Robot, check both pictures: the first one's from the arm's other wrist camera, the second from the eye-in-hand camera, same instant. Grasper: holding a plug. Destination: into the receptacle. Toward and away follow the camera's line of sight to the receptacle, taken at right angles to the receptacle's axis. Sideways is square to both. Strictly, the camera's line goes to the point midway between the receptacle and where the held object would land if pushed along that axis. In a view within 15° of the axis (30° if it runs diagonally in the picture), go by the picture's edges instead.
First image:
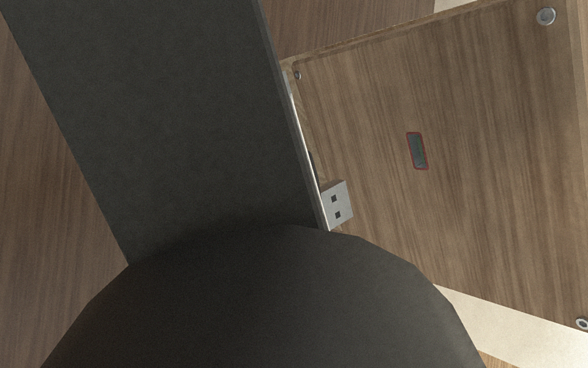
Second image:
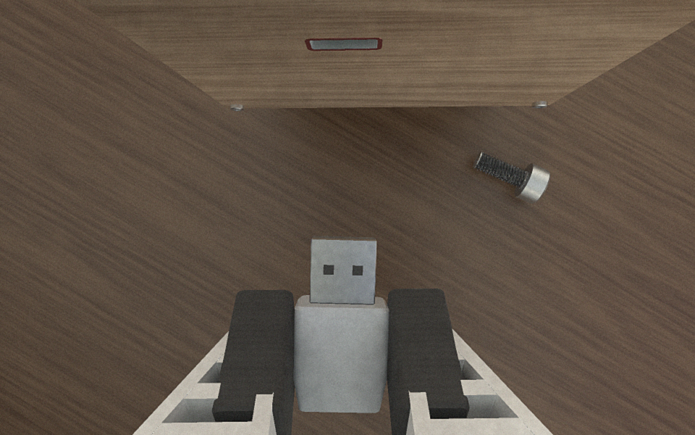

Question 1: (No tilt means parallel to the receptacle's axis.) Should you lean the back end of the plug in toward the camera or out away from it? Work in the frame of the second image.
toward
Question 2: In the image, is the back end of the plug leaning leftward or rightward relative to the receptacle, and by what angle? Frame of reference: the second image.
Leftward, 2°
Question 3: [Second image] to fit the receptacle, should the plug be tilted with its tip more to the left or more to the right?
left
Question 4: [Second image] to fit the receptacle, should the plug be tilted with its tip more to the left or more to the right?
left
